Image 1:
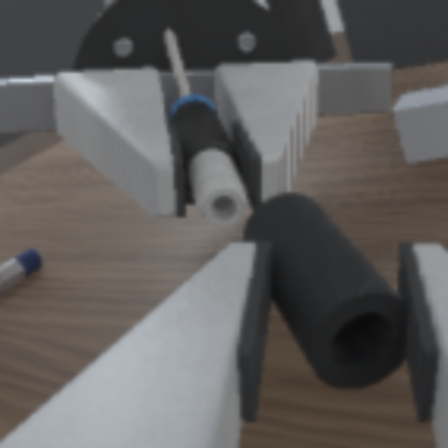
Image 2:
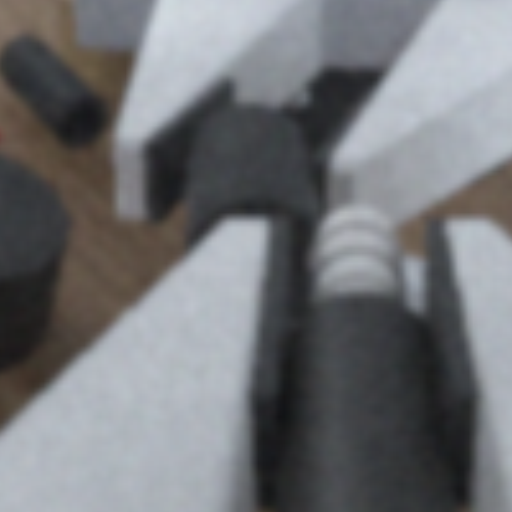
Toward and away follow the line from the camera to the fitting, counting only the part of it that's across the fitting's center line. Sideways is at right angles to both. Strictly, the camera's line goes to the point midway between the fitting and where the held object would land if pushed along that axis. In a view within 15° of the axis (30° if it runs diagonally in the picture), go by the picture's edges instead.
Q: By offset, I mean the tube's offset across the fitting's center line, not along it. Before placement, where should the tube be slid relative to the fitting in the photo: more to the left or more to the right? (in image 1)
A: It should be slid more to the left.
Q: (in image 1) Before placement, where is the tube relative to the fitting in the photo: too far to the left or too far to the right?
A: It's too far to the right.
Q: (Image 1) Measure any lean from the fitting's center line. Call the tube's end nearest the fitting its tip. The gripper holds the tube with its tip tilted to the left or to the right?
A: The tip is tilted to the left.
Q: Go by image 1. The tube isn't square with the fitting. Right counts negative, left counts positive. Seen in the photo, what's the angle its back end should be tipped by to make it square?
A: 3.9°
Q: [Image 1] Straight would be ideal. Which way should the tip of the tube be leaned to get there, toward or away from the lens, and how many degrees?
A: Away from the lens, 5.3°
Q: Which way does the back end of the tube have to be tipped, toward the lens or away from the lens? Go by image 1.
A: Toward the lens
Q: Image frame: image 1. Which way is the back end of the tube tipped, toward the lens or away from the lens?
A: Away from the lens
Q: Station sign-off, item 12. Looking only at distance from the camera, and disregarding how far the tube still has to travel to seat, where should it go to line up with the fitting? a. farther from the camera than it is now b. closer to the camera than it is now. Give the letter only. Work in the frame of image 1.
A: b
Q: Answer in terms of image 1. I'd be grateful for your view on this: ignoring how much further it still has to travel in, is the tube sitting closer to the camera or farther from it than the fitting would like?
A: farther
